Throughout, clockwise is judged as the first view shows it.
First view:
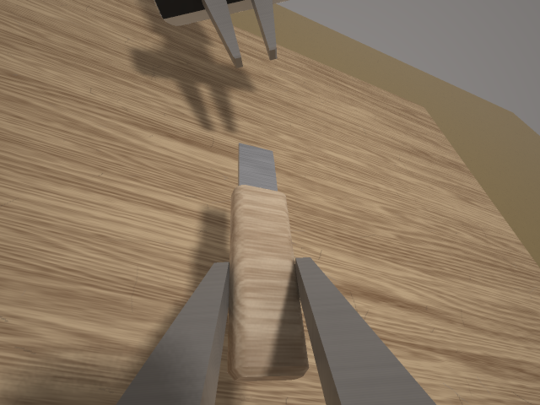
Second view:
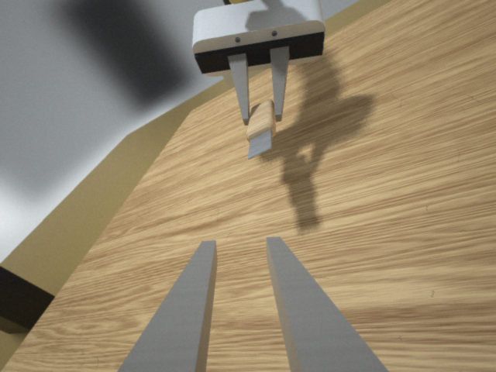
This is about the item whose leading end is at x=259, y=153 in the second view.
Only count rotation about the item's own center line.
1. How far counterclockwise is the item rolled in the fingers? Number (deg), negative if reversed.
-21
